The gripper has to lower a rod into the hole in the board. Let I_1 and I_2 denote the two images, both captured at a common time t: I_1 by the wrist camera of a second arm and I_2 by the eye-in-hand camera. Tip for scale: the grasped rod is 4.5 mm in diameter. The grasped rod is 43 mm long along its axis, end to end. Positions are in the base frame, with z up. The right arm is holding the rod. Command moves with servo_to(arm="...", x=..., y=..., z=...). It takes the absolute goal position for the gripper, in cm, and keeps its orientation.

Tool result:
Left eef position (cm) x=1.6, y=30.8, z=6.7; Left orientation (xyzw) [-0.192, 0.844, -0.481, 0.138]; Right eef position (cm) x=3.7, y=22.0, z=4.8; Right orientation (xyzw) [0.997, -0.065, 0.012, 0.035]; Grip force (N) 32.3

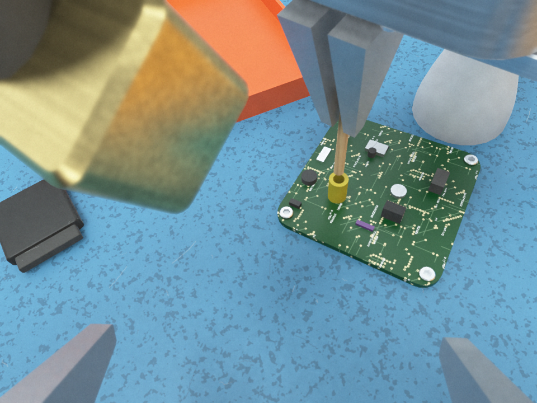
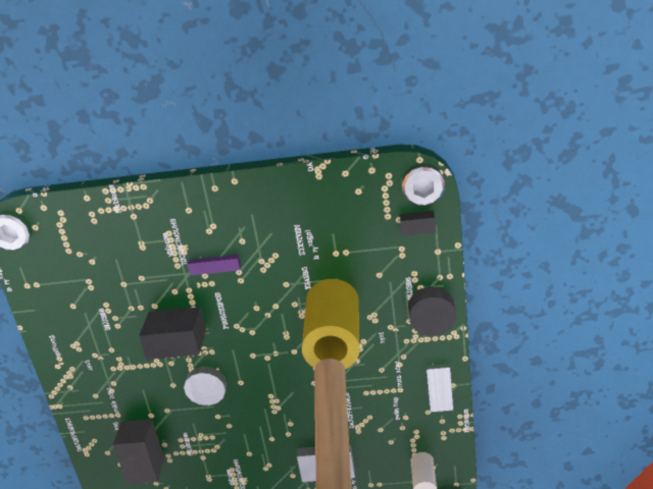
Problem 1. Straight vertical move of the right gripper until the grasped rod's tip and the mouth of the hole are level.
servo_to(arm="right", x=3.7, y=22.0, z=4.2)
